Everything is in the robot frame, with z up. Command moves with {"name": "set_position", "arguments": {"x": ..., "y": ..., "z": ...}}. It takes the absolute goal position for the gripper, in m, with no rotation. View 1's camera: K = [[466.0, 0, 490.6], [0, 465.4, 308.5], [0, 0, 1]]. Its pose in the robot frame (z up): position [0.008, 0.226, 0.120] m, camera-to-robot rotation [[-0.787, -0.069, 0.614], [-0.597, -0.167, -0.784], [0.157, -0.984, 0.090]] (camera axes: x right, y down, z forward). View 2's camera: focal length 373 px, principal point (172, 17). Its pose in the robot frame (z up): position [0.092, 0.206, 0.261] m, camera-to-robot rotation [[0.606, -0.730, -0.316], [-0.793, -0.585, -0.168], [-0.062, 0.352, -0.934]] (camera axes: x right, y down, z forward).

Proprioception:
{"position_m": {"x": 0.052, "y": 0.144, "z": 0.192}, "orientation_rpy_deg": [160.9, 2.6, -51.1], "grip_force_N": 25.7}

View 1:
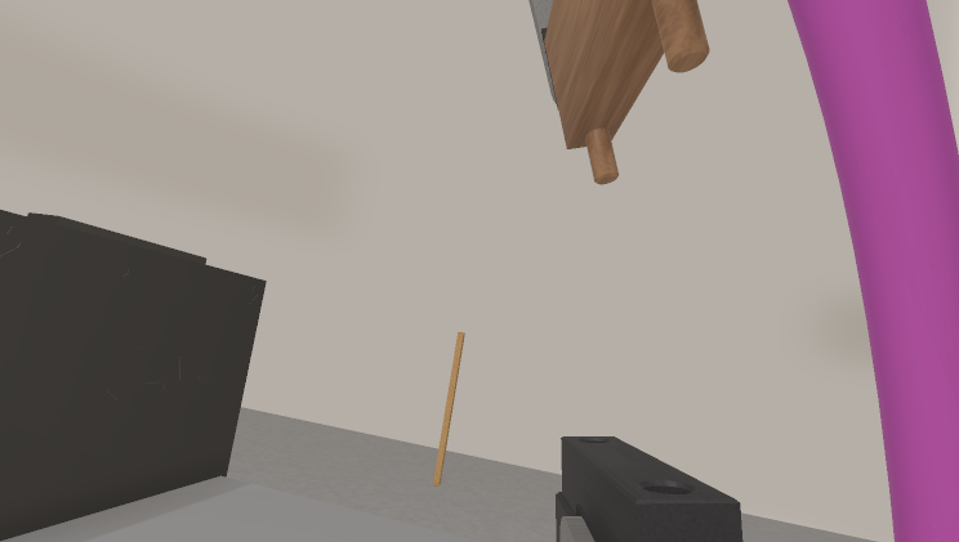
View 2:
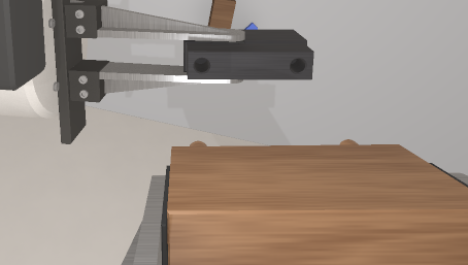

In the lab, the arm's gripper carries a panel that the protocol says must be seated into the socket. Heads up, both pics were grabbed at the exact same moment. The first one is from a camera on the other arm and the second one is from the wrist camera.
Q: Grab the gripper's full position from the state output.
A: {"x": 0.052, "y": 0.144, "z": 0.192}
